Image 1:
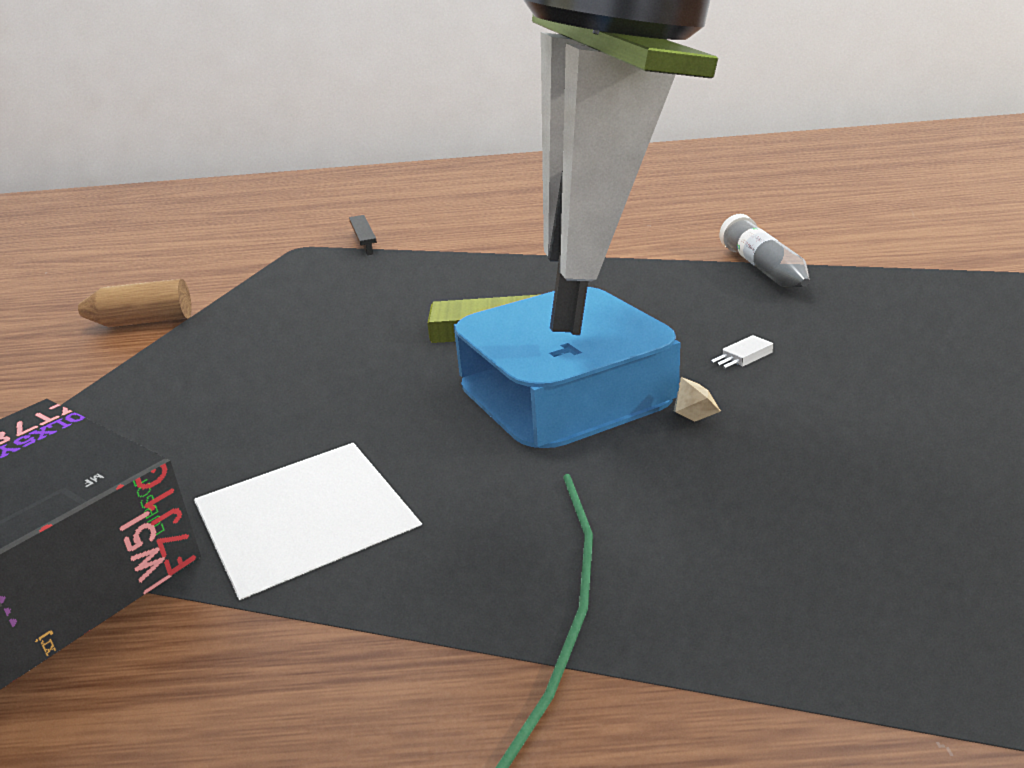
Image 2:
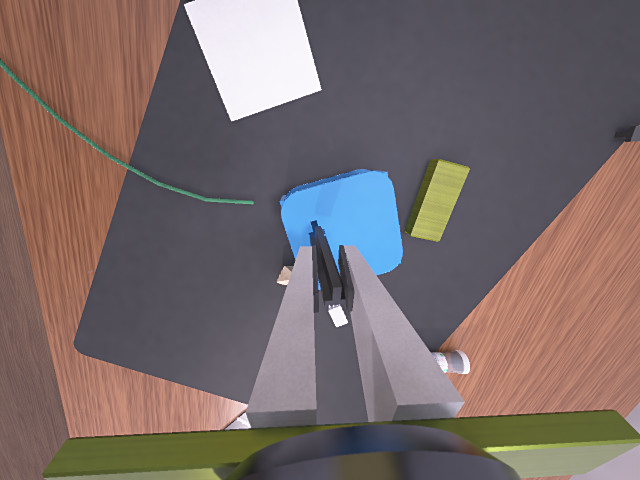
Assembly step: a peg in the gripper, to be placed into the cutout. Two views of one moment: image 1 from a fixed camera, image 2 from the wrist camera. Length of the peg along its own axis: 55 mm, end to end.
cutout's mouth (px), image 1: (563, 351)
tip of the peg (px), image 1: (563, 330)
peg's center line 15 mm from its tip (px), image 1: (568, 293)
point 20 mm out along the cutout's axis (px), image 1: (561, 304)
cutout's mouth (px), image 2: (315, 228)
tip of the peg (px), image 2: (317, 233)
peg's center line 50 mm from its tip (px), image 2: (334, 288)
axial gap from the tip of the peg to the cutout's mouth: 8.4 mm
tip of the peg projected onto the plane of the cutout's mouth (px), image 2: (316, 229)
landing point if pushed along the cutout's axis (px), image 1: (564, 350)

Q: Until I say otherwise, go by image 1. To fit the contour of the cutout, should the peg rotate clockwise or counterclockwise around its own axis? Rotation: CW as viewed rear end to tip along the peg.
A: counterclockwise

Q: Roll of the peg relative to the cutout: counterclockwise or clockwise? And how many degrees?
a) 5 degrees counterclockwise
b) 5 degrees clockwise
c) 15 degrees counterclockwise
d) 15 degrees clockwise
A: d

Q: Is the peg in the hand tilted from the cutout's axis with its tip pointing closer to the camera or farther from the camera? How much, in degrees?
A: closer, 8 degrees

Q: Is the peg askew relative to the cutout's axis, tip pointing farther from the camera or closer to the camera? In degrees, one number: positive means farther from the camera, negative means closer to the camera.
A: -8

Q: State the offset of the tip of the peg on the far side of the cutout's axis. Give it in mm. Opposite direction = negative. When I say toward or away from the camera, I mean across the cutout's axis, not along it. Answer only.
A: 1.1

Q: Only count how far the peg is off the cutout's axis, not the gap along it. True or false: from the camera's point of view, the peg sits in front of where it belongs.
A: False

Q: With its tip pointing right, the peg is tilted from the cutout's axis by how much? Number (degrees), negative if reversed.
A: -10

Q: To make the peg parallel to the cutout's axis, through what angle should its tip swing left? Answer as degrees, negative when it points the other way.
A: -10

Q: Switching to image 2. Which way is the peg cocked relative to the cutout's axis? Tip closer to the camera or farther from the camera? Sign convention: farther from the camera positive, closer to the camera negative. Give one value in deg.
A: -13

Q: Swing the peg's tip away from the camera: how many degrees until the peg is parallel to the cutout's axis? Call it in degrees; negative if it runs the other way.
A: 13
